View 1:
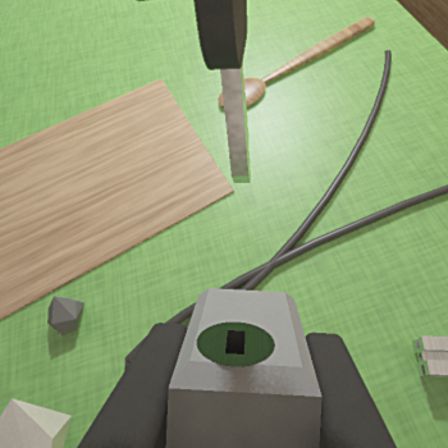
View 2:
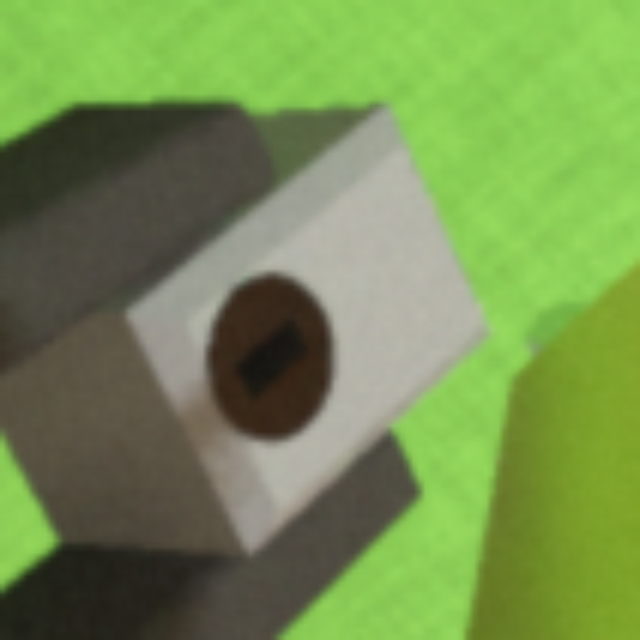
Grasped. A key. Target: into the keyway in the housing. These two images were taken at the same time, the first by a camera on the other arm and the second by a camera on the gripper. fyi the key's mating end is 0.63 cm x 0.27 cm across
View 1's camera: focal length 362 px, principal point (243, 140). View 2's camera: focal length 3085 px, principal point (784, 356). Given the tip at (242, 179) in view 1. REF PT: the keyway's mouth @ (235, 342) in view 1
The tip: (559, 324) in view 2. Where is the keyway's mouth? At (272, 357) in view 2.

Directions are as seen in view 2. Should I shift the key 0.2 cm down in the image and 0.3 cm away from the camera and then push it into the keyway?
Not yet. That move goes the wrong way. Swing the key's rear end 11° up in the image and 28° away from the camera, pivoting on its tip. Turn it 2° counterclockwise, as seen from its rear end. Shift the key 0.2 cm down in the image and 0.3 cm towards the camera. Then slide it straight in.
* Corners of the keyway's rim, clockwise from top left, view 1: (227, 330), (245, 331), (244, 355), (224, 353)
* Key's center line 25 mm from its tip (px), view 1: (229, 28)
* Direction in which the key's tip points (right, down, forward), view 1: [0.07, 0.86, 0.50]
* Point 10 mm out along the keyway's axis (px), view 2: (368, 358)
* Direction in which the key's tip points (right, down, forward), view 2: [-0.37, -0.19, 0.91]
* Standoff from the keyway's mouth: 2.5 cm
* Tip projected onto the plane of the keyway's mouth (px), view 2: (308, 324)
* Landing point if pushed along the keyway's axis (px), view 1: (235, 328)
